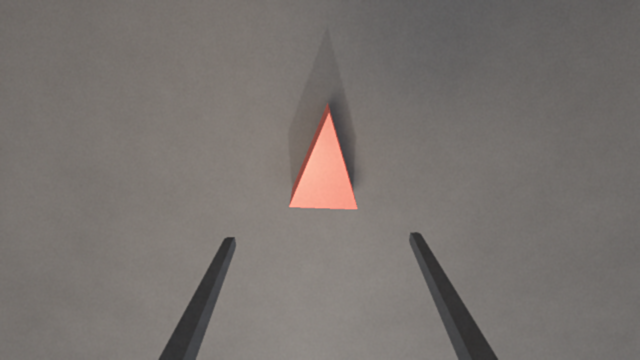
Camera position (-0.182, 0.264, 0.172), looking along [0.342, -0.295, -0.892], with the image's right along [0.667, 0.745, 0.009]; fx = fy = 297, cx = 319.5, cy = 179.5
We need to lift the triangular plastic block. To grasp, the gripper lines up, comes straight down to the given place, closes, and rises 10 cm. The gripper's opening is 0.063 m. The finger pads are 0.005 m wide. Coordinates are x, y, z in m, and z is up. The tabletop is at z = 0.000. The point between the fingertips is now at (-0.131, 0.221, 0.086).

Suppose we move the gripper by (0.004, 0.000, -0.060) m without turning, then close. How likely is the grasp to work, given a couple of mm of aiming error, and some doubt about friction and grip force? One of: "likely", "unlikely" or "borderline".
unlikely
